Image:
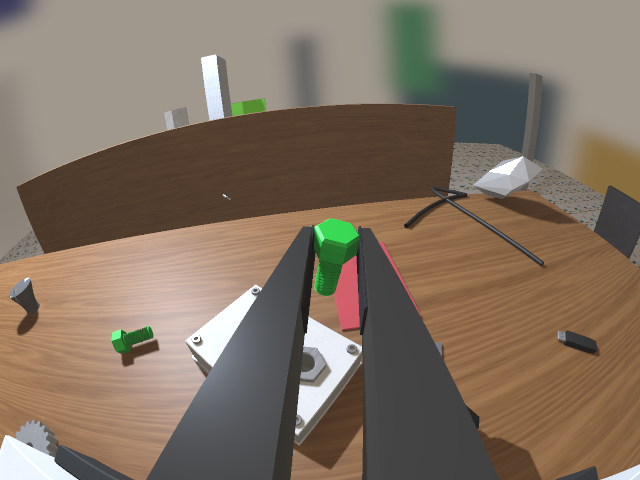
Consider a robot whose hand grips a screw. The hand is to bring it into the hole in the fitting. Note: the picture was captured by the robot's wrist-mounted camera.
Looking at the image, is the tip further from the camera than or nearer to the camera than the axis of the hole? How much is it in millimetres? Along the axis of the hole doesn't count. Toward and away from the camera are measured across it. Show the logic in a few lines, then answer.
Tip at (324, 288), hole at (304, 362)
Gap along the axis ≈ 40.2 mm
Pushed straight in, it lands at (320, 338)
Its miss has a component of 24.5 px further from the camera
Scale that way ≈ 1.57 px/mm
Offset = 24.5 / 1.57 = 15.6 mm
=> further, 15.6 mm
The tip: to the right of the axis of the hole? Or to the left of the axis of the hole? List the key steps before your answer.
Tip at (324, 288), hole at (304, 362)
Gap along the axis ≈ 40.2 mm
Pushed straight in, it lands at (320, 338)
Its miss has a component of 15.1 px to the right
Scale that way ≈ 1.88 px/mm
Offset = 15.1 / 1.88 = 8.0 mm
=> right
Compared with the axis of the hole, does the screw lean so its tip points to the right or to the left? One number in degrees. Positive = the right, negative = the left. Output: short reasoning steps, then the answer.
Tip at (324, 288)
30 mm back along its center line: (337, 234)
If it were straight, that would be at (329, 232)
The difference has a component of 7.9 px to the right
At about 2.67 px/mm, that's 7.9 / 2.67 = 3.0 mm
Its back end leans asin(3.0 / 30) = 6° that way, so its tip points to the left
=> -6
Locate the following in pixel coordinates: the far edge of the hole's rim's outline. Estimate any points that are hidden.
(305, 353)
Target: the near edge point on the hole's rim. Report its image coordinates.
(303, 371)
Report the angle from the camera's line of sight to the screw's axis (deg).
43 degrees
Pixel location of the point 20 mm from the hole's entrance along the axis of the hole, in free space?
(304, 341)
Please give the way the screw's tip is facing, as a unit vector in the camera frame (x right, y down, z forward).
[-0.14, 0.77, 0.62]
